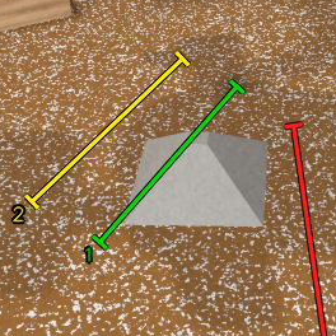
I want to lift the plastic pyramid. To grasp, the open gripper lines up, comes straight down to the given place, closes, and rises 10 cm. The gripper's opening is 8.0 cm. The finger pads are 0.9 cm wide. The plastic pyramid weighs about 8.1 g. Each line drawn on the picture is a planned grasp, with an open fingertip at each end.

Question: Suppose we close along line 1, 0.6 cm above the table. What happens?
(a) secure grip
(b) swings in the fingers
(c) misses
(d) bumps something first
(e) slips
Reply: e
